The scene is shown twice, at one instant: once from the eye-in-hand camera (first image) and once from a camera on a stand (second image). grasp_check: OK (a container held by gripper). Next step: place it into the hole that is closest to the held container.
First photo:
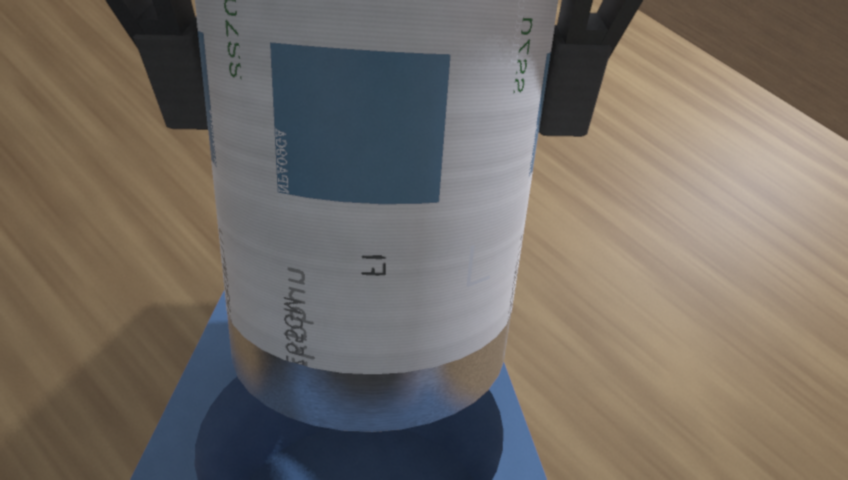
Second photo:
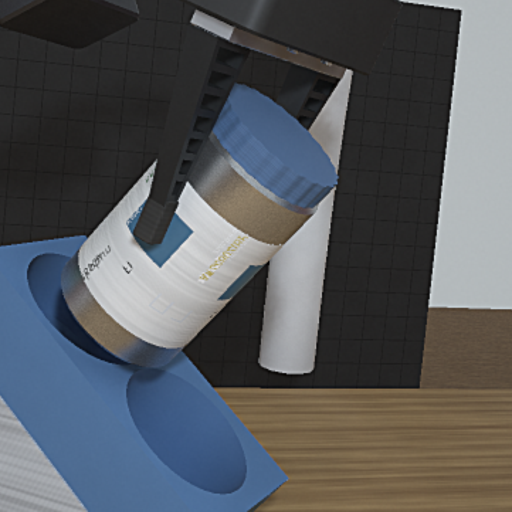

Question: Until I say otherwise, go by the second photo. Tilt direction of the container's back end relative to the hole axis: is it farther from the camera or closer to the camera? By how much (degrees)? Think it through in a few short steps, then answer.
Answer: Leading end at [117, 313]
50 mm back along its center line: [188, 236]
If it were straight, that would be at [188, 234]
The difference has a component of 1.6 px closer to the camera
At about 0.89 px/mm, that's 1.6 / 0.89 = 1.8 mm
Its back end leans asin(1.8 / 50) = 2° that way, so its leading end points farther from the camera
Final answer: Closer, 2 degrees
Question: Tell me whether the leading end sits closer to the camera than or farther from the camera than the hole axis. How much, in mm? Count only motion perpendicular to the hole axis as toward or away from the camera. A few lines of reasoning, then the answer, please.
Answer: The second photo: leading end at [117, 313], hole at [88, 307]
The first photo: leading end at [371, 341], hole at [354, 417]
Let g be the gap along the axis, d the offset away from the second photo's camera, and s the offset to the right in the second photo
s ≈ 11.1 mm
In the second photo it looks 6.1 mm out along the axis: 0.88 g + 0.48 d - 0.01 s = 6.1
In the first photo it looks 4.5 mm across the axis (right is positive): -0.97 d - 0.25 s = 4.5
Solving: g = 11.1 mm, d = -7.5 mm
Final answer: Closer, 7.5 mm
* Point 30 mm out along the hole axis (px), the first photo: [350, 301]
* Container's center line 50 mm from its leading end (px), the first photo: [377, 129]
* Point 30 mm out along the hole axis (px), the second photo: [129, 261]
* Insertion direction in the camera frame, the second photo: [-0.63, 0.71, 0.31]
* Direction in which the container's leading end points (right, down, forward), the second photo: [-0.63, 0.69, 0.35]
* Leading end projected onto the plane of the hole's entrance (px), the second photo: [101, 330]
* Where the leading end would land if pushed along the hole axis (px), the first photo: [372, 379]
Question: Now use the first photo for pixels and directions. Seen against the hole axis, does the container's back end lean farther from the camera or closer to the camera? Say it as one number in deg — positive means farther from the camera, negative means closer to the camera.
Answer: 1
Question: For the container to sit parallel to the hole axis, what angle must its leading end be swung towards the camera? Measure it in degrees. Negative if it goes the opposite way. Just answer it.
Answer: -1
